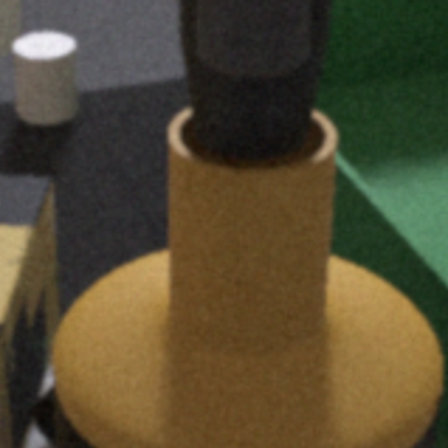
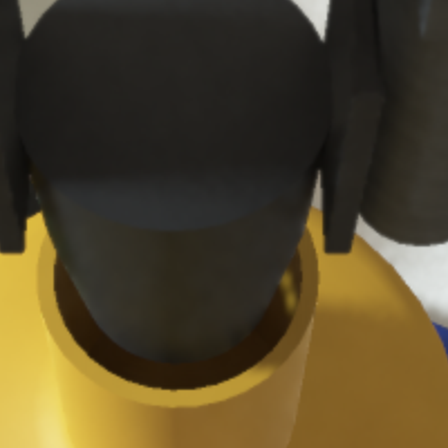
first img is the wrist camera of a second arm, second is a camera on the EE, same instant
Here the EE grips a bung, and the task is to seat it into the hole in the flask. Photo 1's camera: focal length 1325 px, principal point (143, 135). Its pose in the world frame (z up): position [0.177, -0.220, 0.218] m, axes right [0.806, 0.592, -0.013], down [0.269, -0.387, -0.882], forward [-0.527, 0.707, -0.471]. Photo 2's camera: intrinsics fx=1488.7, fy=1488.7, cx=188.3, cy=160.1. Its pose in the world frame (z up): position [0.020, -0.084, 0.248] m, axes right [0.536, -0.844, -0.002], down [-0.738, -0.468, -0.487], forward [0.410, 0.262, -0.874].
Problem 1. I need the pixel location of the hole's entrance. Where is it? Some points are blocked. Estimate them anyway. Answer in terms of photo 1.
(252, 133)

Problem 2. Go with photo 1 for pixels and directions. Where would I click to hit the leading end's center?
(251, 132)

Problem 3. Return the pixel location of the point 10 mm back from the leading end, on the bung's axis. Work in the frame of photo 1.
(252, 79)

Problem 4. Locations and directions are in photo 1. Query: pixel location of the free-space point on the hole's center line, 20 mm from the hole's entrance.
(255, 25)

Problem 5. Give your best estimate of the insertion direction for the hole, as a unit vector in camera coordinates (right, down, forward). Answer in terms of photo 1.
[0.01, 0.88, 0.47]

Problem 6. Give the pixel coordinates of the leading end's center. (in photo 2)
(177, 273)

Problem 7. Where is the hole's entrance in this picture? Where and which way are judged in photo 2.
(177, 272)

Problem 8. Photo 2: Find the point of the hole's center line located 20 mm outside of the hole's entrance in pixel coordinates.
(175, 178)

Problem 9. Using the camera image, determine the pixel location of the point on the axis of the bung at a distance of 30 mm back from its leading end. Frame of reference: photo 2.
(174, 122)

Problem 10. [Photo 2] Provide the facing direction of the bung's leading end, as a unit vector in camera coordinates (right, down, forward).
[0.00, 0.49, 0.87]

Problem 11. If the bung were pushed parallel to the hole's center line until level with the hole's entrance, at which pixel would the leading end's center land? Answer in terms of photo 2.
(177, 274)

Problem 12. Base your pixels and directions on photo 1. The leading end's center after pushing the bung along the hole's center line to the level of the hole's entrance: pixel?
(251, 133)

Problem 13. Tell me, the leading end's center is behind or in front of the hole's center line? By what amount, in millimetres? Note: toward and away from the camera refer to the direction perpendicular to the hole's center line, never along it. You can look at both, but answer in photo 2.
In front, 0.2 mm
